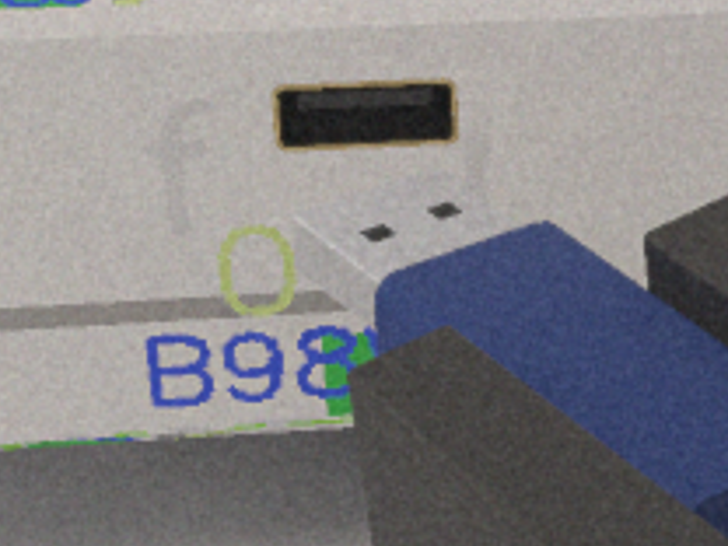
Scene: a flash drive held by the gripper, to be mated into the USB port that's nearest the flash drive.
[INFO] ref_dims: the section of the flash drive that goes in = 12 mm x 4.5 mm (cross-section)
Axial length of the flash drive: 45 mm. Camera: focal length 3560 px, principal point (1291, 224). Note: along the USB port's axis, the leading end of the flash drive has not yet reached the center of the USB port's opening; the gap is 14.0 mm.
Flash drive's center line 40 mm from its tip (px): (713, 475)
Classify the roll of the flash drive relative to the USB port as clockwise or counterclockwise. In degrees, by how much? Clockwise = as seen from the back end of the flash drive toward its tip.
Clockwise, 2°
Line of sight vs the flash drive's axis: 42°
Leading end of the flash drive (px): (367, 216)
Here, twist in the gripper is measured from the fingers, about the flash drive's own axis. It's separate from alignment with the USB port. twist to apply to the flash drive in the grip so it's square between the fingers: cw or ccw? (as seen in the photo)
ccw
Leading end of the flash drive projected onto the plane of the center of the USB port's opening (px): (365, 116)
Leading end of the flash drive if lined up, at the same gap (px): (367, 214)
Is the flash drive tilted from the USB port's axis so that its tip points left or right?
Left
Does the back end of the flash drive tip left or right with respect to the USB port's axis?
Right
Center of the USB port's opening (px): (366, 114)
